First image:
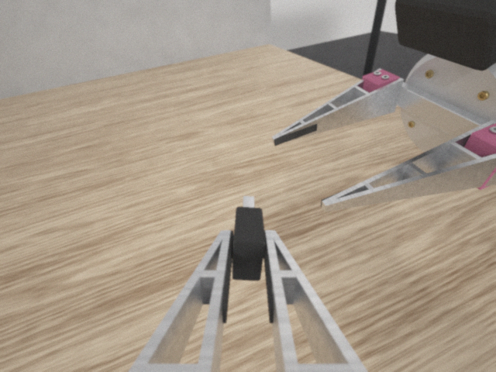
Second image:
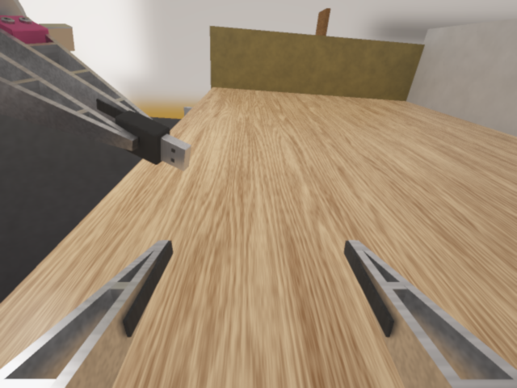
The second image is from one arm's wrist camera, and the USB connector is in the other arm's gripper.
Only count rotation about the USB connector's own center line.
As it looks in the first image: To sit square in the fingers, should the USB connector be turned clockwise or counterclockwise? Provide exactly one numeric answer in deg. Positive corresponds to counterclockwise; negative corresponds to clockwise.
4
